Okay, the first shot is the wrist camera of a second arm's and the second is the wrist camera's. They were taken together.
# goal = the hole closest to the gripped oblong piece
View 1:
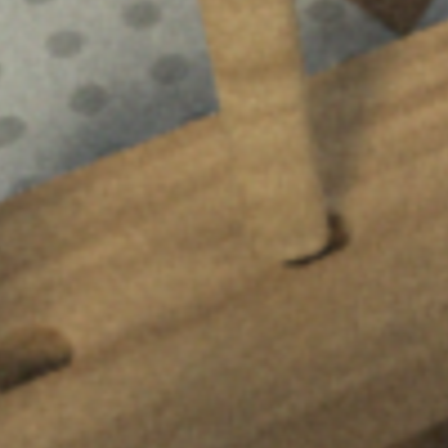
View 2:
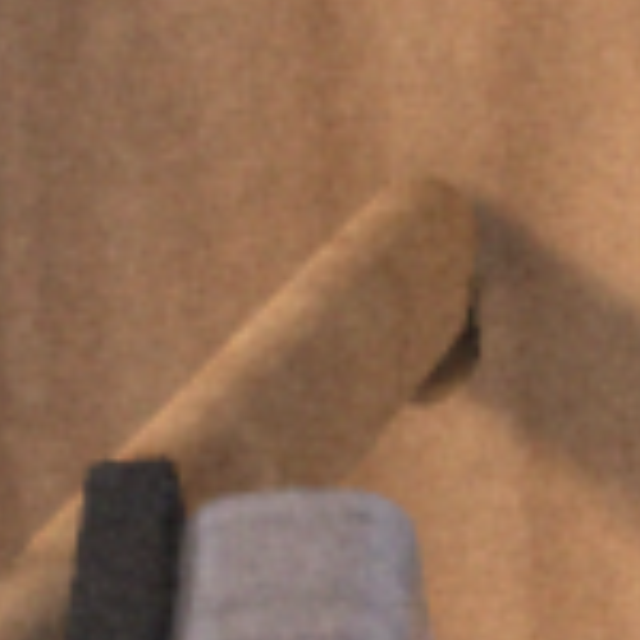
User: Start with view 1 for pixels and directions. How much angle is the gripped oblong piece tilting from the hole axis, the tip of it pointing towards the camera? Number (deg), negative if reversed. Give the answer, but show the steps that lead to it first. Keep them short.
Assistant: If it were straight, the gripped oblong piece would be seen about 37° from end-on
It's seen about 31° from end-on
Its tail end leans 37 - 31 = 6° closer to the camera, so its tip points farther from the camera
Answer: -6
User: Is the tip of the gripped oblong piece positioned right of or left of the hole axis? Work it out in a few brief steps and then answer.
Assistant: Tip at (289, 240), hole at (311, 239)
Gap along the axis ≈ 0.6 mm
Pushed straight in, it lands at (290, 244)
Its miss has a component of 21.5 px left
Scale that way ≈ 11.03 px/mm
Offset = 21.5 / 11.03 = 1.9 mm
Answer: Left
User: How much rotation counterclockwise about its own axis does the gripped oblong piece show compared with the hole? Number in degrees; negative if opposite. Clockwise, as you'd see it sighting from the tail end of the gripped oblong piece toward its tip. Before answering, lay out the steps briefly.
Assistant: Across its tip, its midline runs from (251, 249) to (327, 231)
Matched to the hole, that would run from (253, 255) to (325, 225)
So it's rolled about 12° clockwise
Answer: -12
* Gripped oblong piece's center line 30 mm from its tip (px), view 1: (254, 41)
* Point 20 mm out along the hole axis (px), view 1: (282, 98)
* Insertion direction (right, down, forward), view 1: [0.05, 0.66, 0.75]
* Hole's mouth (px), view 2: (414, 310)
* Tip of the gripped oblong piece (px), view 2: (418, 264)
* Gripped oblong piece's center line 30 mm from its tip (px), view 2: (230, 480)
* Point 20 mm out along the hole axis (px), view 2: (353, 444)
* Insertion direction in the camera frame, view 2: [0.00, -0.05, 1.00]
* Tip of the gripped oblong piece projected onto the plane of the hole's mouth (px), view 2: (420, 261)
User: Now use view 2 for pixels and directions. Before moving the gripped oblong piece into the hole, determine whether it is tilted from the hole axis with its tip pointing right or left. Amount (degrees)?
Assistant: Right, 5°
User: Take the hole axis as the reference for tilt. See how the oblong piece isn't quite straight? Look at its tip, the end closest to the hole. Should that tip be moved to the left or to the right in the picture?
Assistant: Left
